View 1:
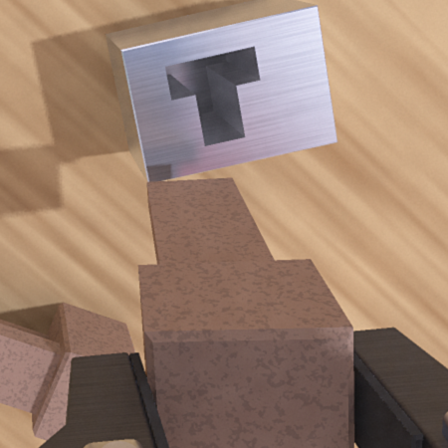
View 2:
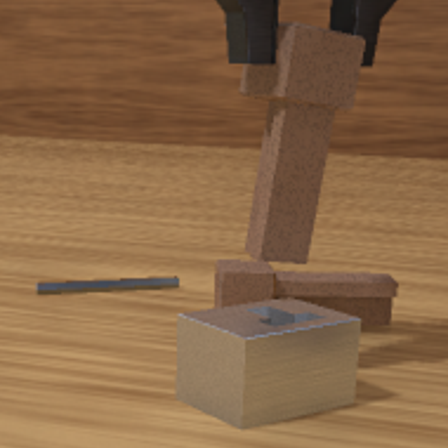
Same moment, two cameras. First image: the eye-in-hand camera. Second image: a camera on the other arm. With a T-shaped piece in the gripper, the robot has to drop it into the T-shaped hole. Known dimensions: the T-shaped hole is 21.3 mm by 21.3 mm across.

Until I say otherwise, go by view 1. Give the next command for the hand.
Swing the T-shaped piece's back end 8° to the right, pivoting on its leading end. Roll it 7° anticlockwise, as seen from its back end. Move the T-shaped piece 8 mm to the right and 25 mm toward the top of the picture. Then slide it straight in.
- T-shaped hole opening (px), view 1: [217, 99]
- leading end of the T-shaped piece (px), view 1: [191, 219]
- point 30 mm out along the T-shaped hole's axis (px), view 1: [261, 133]
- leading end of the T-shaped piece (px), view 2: [268, 257]
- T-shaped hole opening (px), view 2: [278, 314]
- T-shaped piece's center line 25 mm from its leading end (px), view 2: [281, 180]
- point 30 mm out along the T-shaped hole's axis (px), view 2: [283, 217]
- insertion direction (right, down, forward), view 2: [-0.02, 0.93, 0.37]
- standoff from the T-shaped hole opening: 13 mm
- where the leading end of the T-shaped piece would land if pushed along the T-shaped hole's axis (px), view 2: [265, 296]
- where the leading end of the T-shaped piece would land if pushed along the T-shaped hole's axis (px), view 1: [177, 198]
